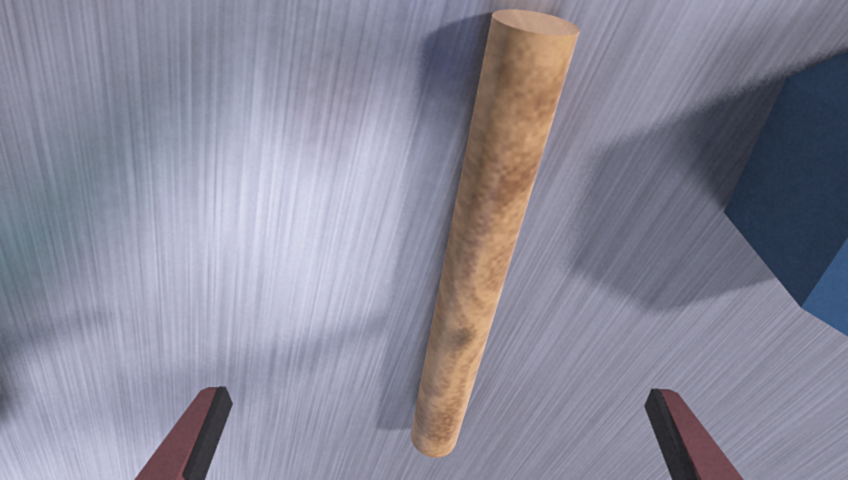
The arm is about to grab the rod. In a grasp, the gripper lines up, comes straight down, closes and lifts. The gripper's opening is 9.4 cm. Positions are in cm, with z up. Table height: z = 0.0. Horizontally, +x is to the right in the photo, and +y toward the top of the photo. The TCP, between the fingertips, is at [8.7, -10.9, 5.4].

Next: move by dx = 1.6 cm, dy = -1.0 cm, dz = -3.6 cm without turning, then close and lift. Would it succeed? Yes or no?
No
